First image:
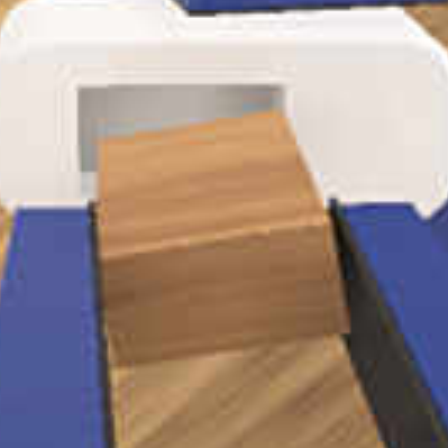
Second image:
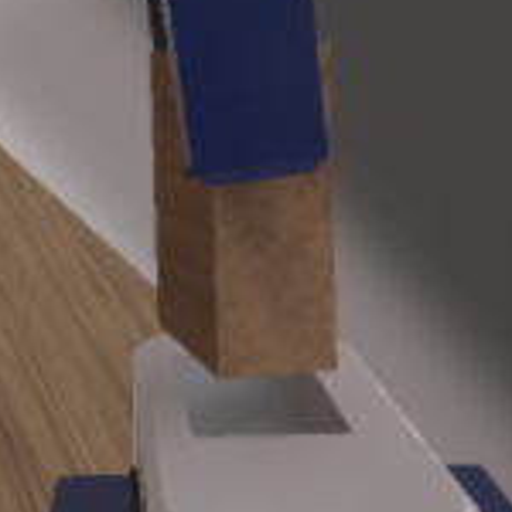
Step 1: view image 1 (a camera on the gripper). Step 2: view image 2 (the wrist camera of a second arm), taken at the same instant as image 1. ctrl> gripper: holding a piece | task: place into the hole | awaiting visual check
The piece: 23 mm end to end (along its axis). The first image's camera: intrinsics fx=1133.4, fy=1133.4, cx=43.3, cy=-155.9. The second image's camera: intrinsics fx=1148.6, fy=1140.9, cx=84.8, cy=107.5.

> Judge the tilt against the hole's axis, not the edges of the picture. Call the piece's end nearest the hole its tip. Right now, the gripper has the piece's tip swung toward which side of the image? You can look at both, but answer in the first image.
Right
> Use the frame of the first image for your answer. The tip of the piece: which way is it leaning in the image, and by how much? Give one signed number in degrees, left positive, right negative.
-2°
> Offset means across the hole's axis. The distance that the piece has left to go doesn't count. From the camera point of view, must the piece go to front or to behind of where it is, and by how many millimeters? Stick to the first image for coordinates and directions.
To front, 1 mm
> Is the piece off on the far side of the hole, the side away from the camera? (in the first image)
Yes
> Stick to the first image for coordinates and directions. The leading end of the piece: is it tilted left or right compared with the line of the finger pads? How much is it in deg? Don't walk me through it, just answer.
Right, 3 degrees
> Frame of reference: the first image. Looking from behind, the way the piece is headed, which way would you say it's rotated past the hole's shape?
Counterclockwise.
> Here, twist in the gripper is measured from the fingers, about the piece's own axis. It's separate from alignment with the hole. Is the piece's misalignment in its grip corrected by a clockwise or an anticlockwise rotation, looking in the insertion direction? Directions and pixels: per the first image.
Clockwise
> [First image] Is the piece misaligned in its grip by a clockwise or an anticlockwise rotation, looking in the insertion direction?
Anticlockwise
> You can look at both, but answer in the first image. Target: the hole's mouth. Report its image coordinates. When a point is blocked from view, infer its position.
[181, 141]
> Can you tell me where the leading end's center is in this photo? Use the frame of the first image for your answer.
[198, 168]
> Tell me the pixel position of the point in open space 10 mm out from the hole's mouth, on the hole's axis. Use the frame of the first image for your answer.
[191, 183]
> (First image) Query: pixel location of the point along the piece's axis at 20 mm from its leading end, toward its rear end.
[218, 273]
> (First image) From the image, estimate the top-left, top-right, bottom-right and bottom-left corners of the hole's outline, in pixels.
[77, 85], [285, 84], [284, 196], [78, 197]
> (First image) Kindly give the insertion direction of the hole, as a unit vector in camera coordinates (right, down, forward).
[0.03, -0.12, 0.99]
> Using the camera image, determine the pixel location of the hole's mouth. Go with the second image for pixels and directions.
[253, 389]
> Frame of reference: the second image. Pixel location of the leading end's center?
[240, 345]
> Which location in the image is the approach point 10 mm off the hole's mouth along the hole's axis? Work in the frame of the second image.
[250, 266]
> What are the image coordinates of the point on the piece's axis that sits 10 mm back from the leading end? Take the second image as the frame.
[236, 218]
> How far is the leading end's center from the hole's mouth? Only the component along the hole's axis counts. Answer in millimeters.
4 mm
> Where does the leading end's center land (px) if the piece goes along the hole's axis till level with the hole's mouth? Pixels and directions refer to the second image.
[241, 395]
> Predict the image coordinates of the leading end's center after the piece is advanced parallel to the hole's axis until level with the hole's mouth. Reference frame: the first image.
[194, 152]
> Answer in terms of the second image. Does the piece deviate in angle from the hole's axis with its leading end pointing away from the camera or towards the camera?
Towards
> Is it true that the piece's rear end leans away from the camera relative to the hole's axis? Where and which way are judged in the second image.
Yes
